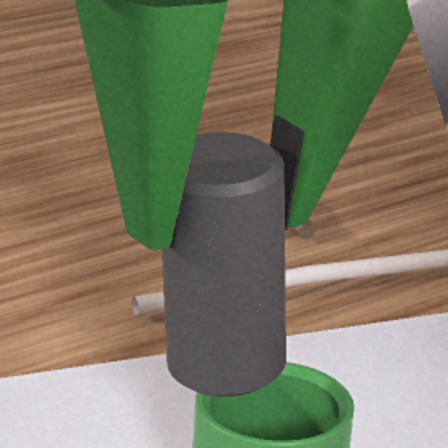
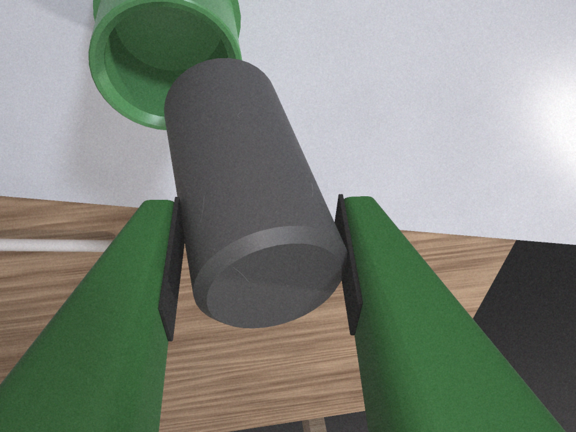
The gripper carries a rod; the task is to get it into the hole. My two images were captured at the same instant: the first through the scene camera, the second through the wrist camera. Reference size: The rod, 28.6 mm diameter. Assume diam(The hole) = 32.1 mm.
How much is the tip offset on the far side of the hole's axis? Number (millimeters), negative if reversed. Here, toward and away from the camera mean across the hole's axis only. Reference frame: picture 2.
3.1

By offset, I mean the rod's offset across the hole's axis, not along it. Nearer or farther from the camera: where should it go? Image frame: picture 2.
nearer

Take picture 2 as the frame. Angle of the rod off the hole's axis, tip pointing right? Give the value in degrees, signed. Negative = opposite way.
-6

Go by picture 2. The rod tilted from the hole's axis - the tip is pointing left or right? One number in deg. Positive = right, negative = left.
-6

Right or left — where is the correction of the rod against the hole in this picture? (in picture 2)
Left

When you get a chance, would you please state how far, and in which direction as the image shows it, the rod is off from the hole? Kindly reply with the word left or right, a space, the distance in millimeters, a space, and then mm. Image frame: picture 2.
right 12.9 mm
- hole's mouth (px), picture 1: (275,400)
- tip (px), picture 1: (227,367)
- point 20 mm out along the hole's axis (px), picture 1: (281,331)
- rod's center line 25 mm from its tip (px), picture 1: (224,280)
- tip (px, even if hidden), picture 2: (220,105)
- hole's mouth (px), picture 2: (168,70)
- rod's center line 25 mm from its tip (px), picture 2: (239,169)
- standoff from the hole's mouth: 11.6 mm
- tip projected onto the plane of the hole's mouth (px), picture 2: (218,81)
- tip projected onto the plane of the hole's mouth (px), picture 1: (224,407)

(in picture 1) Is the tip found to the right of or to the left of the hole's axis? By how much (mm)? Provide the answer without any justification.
12.4 mm left

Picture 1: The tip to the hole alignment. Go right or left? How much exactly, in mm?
12.4 mm right
